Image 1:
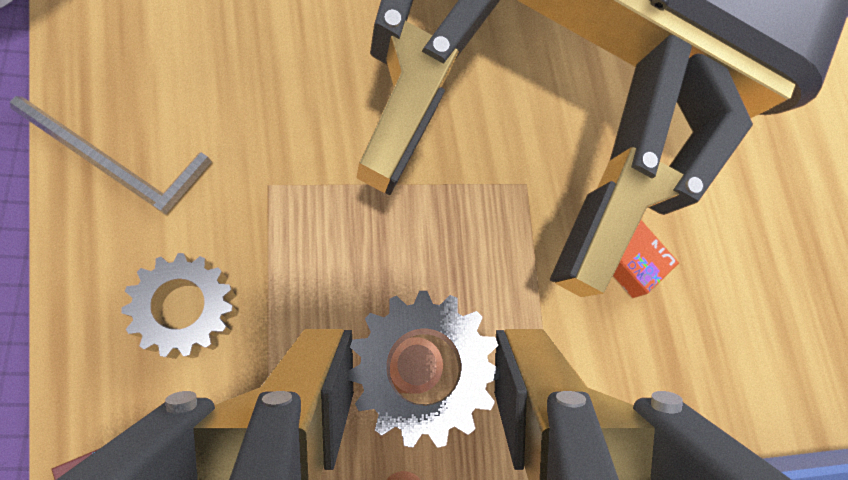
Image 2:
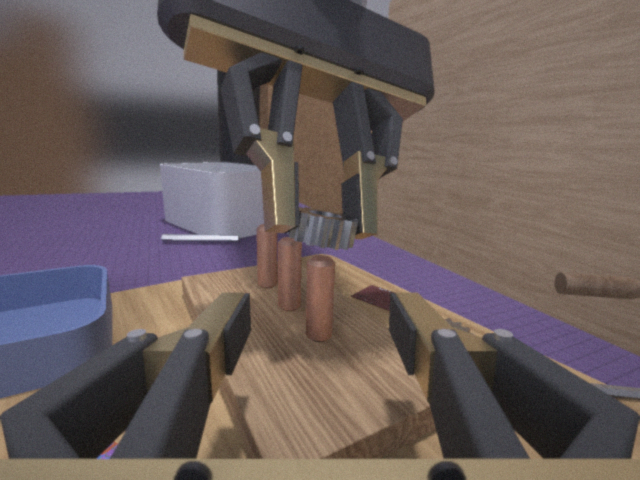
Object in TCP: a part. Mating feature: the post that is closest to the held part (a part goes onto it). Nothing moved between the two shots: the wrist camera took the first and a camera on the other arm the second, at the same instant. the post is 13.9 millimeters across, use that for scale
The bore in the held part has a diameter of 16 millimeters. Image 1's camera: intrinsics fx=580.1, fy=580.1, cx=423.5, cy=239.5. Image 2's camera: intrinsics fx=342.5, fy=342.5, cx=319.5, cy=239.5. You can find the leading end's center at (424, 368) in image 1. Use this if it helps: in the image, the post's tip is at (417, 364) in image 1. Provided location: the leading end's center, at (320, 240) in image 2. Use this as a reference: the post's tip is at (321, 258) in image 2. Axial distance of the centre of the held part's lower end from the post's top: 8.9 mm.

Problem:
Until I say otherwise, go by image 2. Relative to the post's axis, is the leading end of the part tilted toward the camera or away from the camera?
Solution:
toward

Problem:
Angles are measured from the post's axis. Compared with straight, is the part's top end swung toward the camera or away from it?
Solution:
The top end is swung away from the camera.

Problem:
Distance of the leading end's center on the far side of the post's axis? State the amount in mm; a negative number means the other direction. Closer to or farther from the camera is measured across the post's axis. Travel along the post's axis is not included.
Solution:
1

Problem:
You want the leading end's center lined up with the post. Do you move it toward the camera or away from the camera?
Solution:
toward

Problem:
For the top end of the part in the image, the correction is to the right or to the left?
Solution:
left

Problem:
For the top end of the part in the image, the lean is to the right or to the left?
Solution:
right
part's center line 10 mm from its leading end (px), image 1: (424, 367)
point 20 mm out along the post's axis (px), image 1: (431, 360)
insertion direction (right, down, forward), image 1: [-0.17, 0.25, 0.95]
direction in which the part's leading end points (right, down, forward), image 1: [0.00, 0.25, 0.97]
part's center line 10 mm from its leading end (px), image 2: (324, 220)
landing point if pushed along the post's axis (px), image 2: (319, 257)
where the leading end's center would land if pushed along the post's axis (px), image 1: (418, 370)

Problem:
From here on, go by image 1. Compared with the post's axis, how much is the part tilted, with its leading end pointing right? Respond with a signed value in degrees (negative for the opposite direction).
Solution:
10
